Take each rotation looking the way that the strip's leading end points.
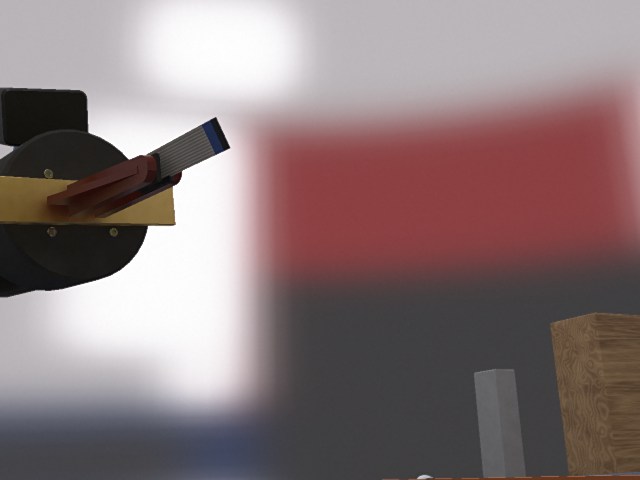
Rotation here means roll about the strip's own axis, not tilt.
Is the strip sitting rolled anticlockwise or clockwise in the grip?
clockwise
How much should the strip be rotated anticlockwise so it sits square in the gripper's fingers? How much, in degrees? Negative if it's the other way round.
24
